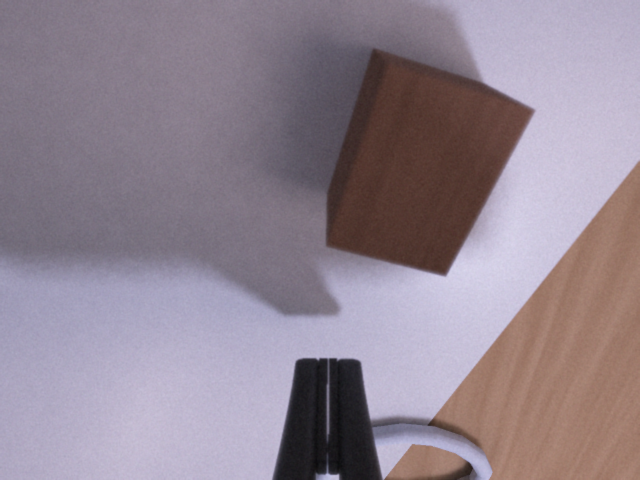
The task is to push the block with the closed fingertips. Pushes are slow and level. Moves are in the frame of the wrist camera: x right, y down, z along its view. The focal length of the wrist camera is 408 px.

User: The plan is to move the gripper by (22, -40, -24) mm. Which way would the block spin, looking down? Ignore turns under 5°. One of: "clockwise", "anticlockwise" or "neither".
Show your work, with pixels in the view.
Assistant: The push goes from (328, 363) to (430, 210).
In the view, it goes mostly up.
The center of mass is at (409, 160).
The push's line passes right of the center of mass.
Pushing up, right of the center of mass, turns it counterclockwise.
Answer: anticlockwise

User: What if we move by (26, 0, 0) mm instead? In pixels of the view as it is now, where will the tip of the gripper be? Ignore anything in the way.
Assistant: (422, 363)
